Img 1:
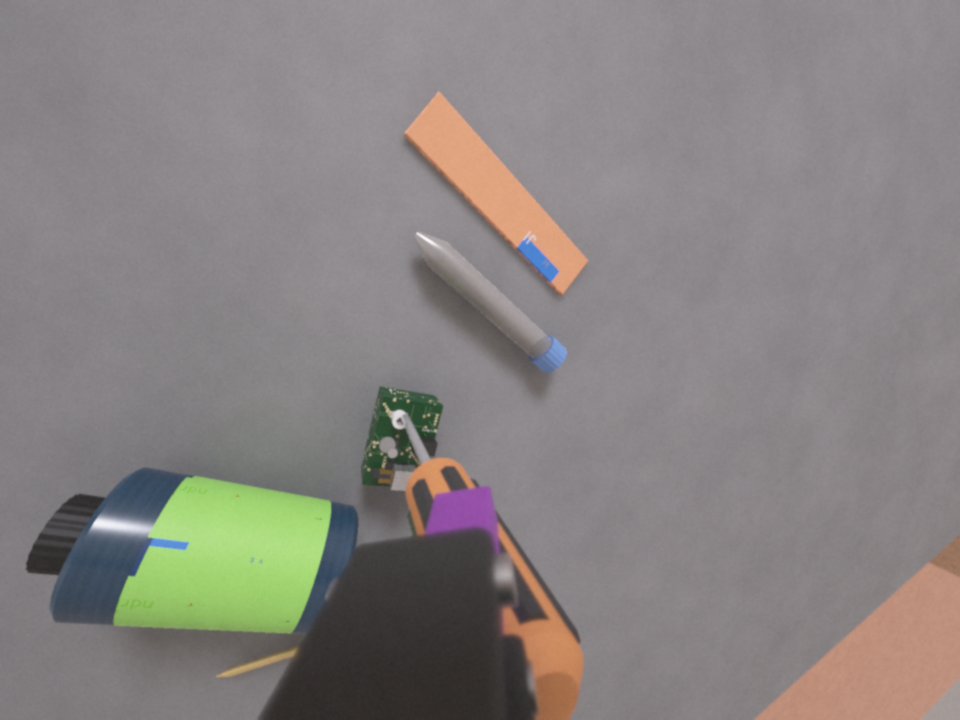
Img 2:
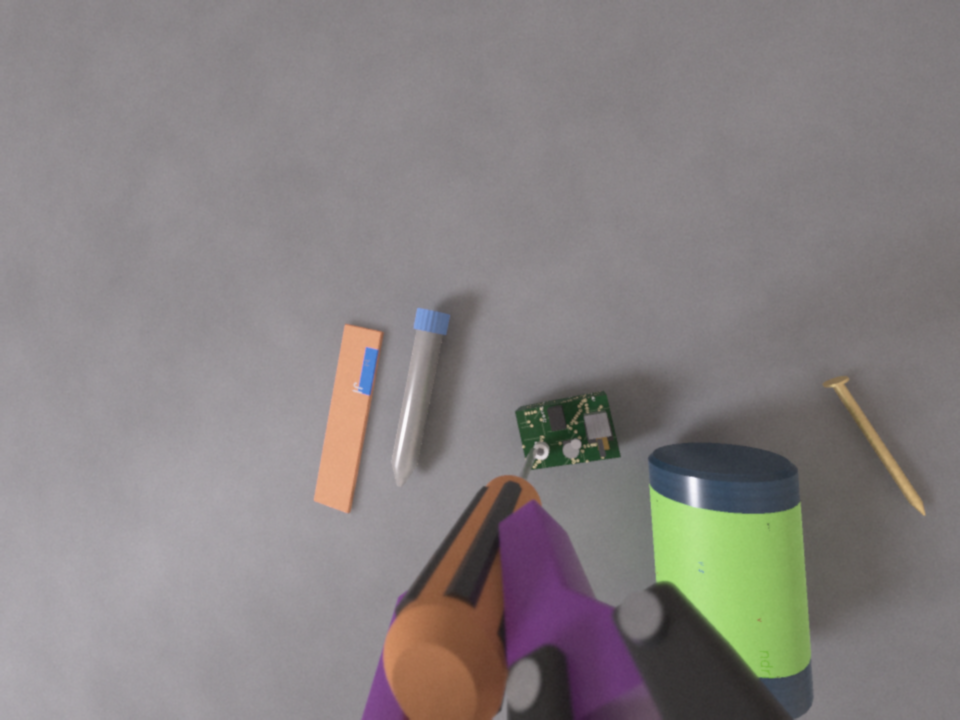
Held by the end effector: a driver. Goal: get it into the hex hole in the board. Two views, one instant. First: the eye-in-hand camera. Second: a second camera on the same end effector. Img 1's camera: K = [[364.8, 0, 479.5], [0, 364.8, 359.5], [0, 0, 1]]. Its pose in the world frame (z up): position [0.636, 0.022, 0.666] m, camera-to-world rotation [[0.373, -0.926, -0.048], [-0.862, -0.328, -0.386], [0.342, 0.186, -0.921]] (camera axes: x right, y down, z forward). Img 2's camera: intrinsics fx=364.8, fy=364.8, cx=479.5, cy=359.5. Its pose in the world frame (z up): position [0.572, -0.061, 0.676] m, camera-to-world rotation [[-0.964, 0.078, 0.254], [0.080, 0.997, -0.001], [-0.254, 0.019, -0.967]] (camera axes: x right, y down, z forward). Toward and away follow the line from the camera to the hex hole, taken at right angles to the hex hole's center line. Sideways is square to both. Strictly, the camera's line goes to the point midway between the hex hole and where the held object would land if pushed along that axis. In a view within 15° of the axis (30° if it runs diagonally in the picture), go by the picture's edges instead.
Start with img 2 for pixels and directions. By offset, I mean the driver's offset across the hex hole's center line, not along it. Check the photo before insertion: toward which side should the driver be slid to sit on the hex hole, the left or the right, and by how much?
The right, 2.8 mm
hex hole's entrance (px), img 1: (400, 421)
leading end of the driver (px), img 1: (405, 417)
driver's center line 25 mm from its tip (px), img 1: (415, 439)
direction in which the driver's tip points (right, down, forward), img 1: [-0.34, -0.19, 0.92]
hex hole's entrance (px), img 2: (540, 451)
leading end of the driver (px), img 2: (533, 451)
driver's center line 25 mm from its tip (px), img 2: (526, 468)
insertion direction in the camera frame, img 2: [0.25, -0.02, 0.97]
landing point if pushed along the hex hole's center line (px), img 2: (534, 450)
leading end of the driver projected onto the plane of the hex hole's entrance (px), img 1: (404, 416)
